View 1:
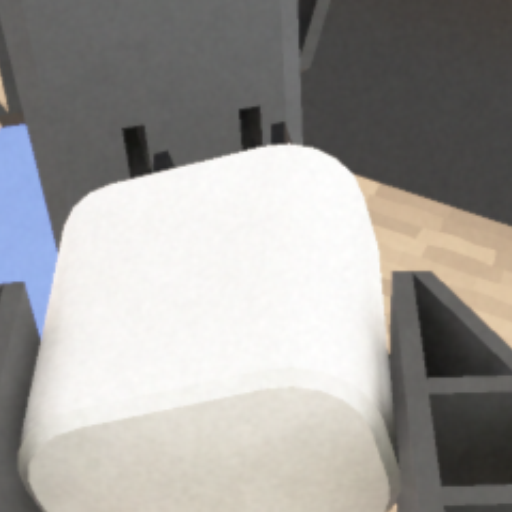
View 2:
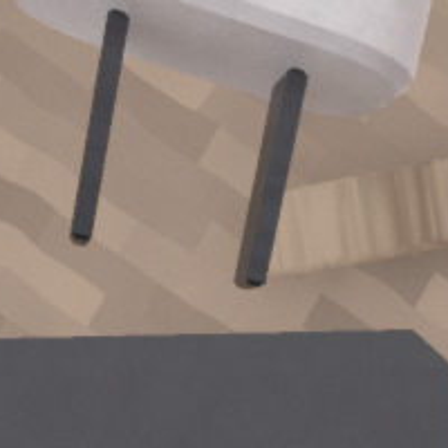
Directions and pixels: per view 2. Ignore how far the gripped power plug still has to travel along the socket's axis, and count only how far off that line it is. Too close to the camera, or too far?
Too close.

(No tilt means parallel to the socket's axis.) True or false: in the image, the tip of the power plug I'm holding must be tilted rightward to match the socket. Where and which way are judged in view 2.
True

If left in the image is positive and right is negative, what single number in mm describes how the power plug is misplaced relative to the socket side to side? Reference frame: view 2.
+2.7 mm
